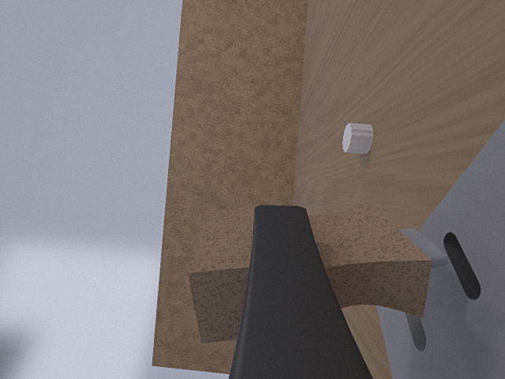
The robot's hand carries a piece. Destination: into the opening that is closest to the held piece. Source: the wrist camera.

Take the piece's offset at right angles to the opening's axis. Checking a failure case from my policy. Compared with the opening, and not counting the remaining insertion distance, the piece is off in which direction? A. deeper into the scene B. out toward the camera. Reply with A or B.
A
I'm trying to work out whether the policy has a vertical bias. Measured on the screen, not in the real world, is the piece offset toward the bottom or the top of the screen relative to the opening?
Top
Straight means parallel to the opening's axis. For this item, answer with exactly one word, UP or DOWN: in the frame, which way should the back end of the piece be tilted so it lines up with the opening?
UP
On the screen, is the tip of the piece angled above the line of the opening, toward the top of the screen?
Yes
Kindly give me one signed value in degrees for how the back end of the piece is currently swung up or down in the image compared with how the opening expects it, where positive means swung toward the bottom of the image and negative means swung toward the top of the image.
+10°
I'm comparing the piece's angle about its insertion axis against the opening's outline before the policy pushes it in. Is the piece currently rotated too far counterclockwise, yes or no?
Yes.
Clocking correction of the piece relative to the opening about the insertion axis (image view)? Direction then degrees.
CW 26 deg
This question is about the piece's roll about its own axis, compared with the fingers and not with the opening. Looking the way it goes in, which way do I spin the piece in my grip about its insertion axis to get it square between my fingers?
Clockwise
